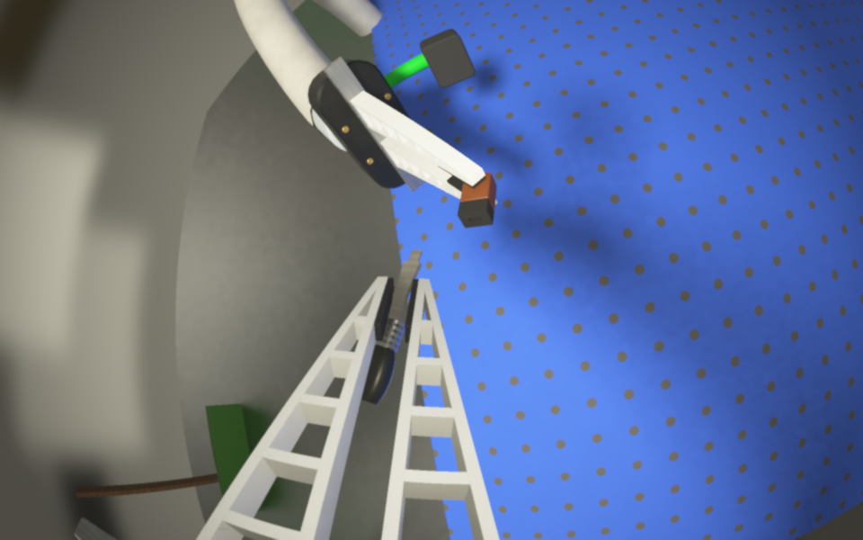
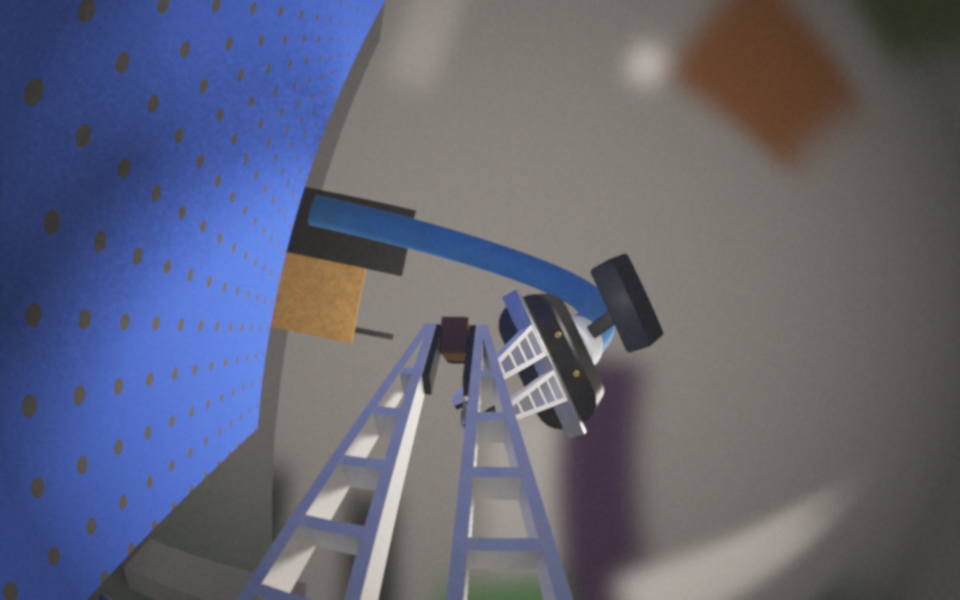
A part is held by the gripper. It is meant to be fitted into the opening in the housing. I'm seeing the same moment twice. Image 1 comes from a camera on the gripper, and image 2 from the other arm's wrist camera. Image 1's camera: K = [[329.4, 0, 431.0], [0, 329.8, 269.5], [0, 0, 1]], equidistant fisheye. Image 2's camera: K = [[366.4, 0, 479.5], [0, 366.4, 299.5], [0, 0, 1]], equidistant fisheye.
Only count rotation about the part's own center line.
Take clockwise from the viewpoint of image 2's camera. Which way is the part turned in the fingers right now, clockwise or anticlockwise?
clockwise
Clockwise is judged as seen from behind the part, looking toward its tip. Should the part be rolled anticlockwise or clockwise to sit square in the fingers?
clockwise
